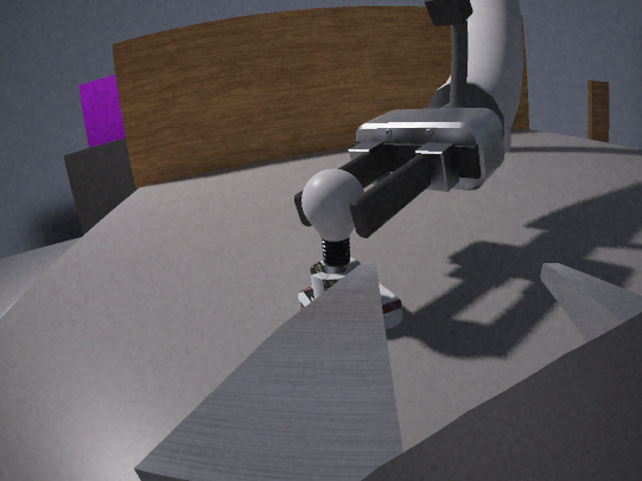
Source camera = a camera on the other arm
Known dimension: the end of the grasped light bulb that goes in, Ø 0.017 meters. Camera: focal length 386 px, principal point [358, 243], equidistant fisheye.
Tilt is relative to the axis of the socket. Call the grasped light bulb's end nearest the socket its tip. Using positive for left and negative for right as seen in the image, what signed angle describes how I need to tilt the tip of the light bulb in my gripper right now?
-4°
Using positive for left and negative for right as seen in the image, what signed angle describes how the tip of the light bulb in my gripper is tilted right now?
4°
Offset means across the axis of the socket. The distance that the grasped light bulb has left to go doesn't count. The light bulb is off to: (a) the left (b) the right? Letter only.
b
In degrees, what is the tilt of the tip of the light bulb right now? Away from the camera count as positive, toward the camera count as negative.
+3°
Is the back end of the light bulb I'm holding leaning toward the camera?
Yes.
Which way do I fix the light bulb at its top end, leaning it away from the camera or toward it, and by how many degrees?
Away from the camera, 3°
